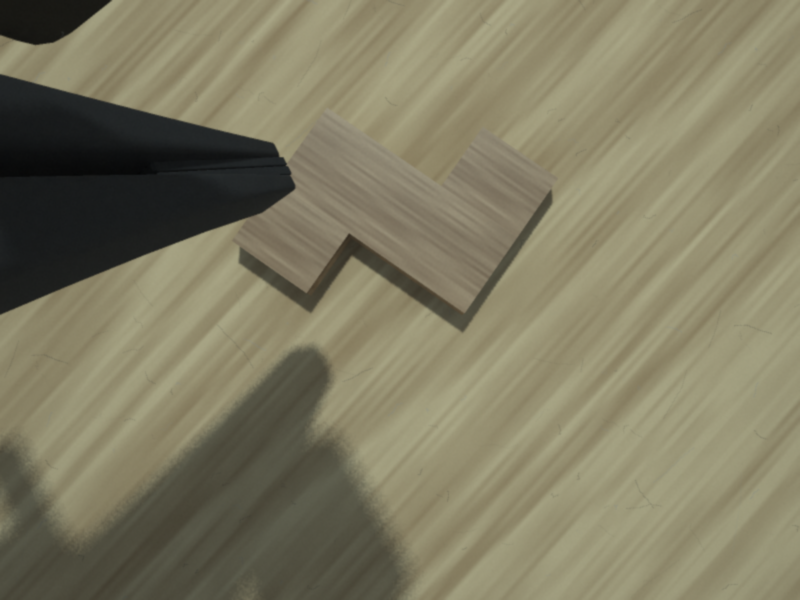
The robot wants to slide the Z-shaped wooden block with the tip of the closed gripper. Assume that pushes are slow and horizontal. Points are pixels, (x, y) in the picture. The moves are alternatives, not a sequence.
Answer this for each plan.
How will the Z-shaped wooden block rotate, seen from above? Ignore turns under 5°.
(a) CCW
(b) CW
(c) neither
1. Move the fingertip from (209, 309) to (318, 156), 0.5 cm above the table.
b
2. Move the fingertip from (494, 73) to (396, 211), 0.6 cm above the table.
c
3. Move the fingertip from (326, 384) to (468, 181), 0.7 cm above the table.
a
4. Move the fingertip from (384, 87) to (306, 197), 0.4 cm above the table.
a
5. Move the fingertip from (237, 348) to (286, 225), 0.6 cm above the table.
b
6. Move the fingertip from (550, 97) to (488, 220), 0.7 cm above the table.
b
